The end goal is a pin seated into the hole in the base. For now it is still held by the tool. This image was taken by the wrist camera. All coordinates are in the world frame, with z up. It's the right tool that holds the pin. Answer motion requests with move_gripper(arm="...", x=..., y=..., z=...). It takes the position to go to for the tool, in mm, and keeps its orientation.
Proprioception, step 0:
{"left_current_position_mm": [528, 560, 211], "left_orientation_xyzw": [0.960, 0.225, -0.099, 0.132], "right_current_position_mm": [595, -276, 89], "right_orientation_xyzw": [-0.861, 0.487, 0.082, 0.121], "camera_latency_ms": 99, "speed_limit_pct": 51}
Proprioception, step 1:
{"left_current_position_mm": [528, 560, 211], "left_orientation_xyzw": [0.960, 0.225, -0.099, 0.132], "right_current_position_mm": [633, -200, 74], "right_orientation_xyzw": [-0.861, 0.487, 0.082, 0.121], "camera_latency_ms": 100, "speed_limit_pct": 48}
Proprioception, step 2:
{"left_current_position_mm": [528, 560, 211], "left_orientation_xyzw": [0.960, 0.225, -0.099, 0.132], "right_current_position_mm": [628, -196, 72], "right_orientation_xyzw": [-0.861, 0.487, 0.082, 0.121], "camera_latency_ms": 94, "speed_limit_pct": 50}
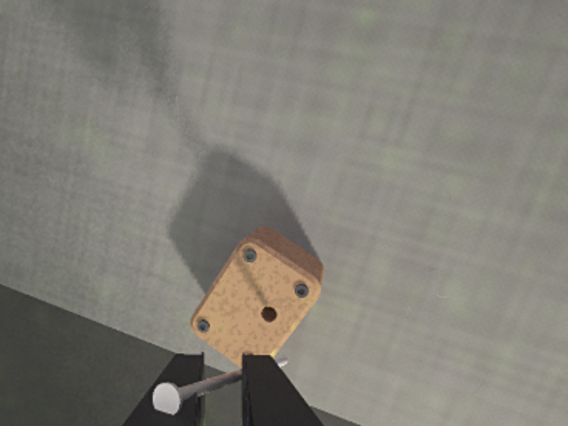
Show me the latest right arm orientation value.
[-0.861, 0.487, 0.082, 0.121]
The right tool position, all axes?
[628, -196, 72]
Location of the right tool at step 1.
[633, -200, 74]
